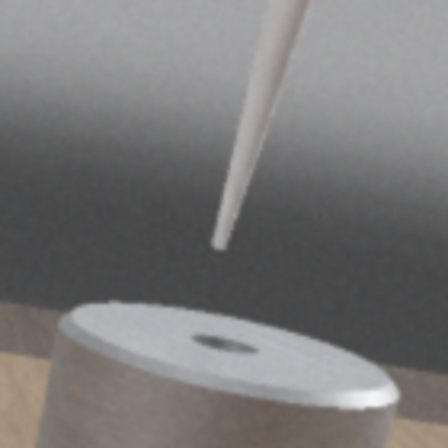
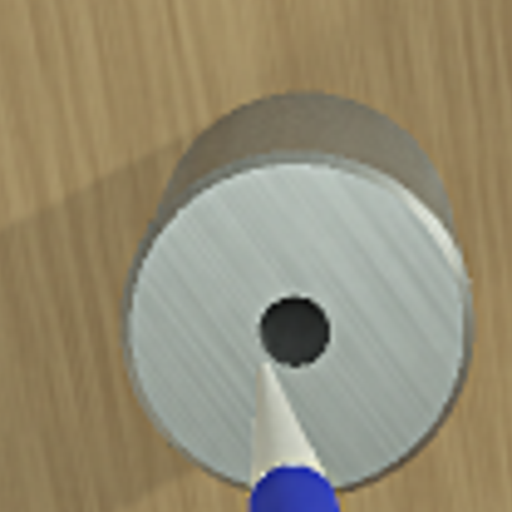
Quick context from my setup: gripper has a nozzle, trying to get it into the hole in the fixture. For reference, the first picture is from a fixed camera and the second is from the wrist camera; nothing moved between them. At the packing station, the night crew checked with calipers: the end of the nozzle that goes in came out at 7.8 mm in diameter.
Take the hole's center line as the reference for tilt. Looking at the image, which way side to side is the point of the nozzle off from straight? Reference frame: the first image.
Left
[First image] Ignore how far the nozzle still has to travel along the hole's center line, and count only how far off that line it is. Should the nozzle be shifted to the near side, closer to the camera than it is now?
No
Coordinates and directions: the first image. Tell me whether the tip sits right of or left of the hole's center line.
Left
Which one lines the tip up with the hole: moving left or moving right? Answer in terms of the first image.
Right
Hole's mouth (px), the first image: (224, 344)
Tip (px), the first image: (218, 247)
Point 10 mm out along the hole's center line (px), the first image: (239, 268)
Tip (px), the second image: (264, 369)
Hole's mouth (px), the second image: (294, 331)
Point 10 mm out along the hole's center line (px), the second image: (292, 350)
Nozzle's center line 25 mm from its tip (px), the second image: (275, 424)
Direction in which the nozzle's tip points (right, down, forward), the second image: [-0.15, -0.27, 0.95]
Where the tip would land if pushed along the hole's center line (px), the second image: (267, 345)
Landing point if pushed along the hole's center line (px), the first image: (199, 342)
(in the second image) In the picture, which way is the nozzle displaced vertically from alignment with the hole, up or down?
Down
